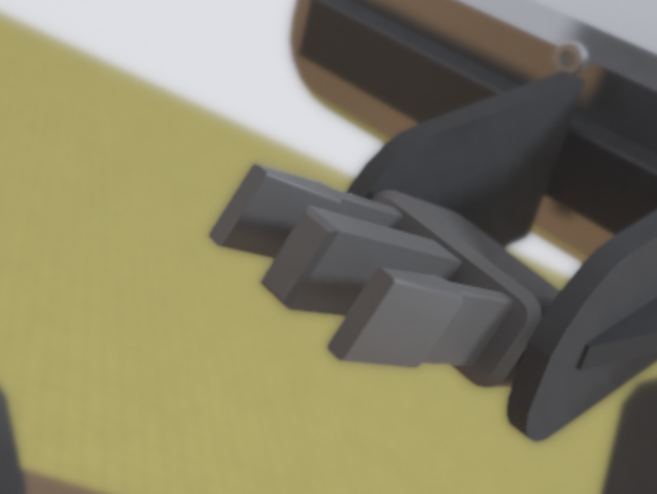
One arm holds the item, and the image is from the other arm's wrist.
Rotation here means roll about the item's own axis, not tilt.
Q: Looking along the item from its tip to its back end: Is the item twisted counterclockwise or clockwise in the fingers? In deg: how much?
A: 4.4° clockwise
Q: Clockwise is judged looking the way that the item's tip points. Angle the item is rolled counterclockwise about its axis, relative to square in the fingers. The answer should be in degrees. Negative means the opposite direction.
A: 4.4
